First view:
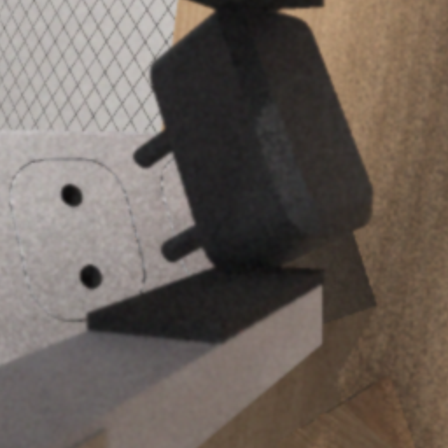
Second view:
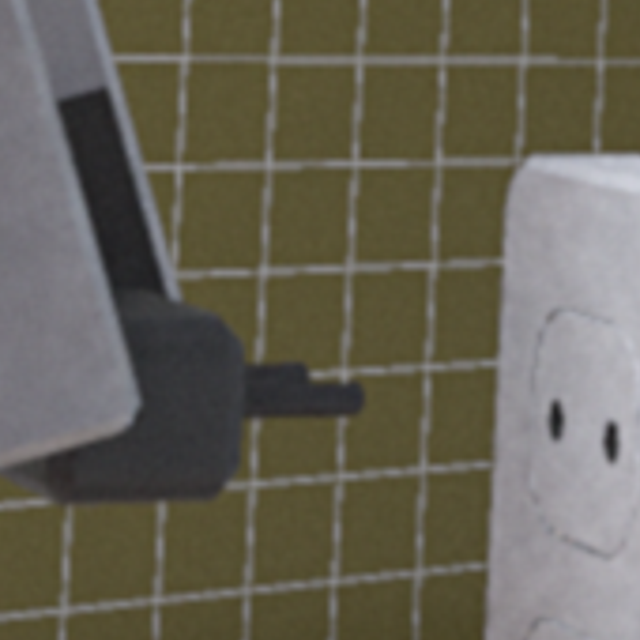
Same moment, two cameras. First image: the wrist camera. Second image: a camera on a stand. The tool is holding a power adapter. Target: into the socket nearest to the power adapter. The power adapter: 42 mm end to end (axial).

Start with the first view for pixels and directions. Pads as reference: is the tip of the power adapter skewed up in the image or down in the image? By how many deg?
25° down
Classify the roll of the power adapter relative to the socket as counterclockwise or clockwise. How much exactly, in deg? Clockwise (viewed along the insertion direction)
0°
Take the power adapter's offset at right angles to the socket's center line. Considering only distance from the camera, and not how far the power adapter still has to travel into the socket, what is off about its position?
It is too close to the camera
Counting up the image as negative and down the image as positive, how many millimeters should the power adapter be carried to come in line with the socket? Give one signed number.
-2.0 mm
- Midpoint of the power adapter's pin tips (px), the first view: (154, 205)
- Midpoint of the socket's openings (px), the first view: (81, 235)
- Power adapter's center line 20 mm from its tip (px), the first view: (222, 162)
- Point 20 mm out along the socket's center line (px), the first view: (133, 205)
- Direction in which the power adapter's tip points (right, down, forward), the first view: [-0.72, 0.43, 0.55]
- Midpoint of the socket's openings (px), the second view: (583, 431)
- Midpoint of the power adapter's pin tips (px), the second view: (332, 388)
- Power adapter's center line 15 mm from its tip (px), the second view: (218, 391)
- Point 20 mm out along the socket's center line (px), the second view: (436, 434)
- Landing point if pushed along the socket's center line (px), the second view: (573, 385)
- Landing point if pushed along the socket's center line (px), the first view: (63, 256)
